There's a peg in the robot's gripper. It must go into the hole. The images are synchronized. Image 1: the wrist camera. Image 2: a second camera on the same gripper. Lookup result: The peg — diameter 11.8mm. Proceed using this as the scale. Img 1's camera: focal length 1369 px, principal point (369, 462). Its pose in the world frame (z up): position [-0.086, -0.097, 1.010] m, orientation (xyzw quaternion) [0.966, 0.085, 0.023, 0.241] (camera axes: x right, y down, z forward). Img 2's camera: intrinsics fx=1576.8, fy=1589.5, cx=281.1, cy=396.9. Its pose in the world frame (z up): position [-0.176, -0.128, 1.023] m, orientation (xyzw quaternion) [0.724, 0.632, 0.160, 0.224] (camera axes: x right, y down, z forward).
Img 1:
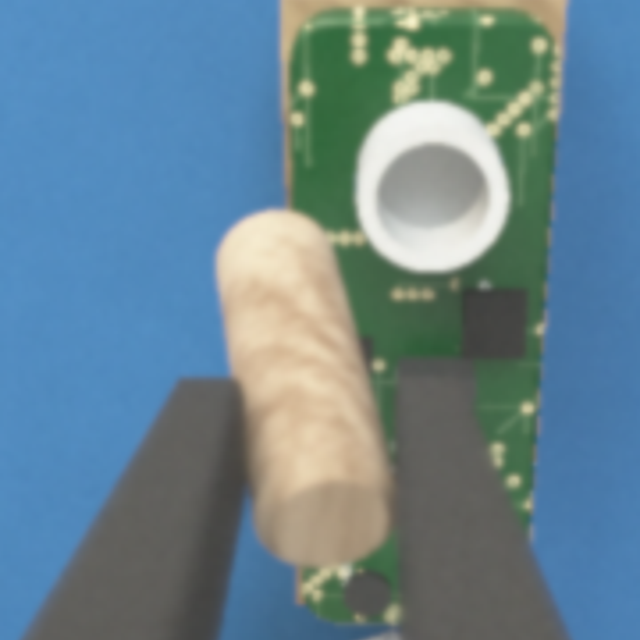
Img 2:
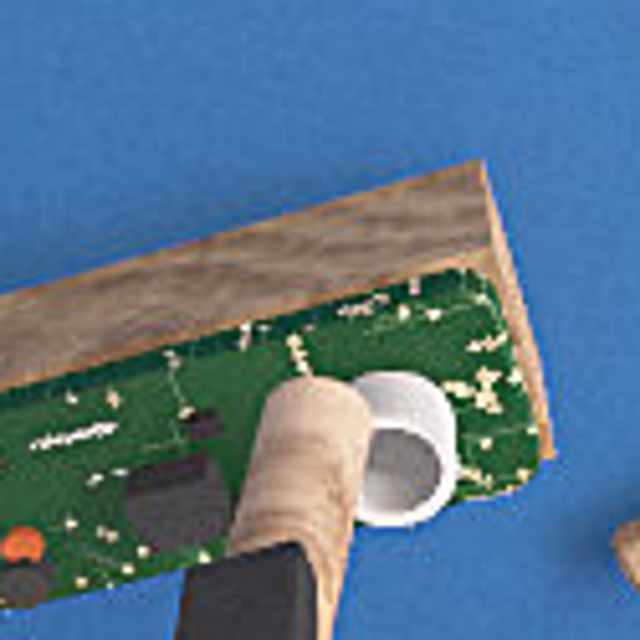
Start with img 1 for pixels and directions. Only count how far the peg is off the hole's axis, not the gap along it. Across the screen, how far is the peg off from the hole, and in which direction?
16.2 mm to the left

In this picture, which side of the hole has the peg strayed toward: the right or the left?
It has strayed toward the left.

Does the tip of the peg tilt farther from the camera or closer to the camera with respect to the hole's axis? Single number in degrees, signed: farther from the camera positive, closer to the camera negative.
-11.1

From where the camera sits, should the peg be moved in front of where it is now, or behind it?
in front

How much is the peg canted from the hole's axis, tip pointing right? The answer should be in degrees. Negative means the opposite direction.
-9.3
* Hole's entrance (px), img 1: (432, 199)
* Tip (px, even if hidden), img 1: (274, 256)
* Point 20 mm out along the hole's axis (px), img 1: (442, 264)
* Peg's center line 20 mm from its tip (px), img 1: (298, 371)
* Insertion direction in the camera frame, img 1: [0.00, -0.47, 0.88]
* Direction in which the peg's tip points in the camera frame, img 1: [-0.16, -0.63, 0.76]
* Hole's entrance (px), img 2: (390, 471)
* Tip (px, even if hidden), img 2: (321, 407)
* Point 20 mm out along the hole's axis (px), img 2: (391, 578)
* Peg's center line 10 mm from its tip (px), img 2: (305, 475)
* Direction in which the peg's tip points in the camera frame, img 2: [0.18, -0.69, 0.70]
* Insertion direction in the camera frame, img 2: [0.05, -0.53, 0.85]
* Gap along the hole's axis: 9.4 mm
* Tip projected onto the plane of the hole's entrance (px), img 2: (323, 363)
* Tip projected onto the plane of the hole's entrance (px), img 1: (279, 227)
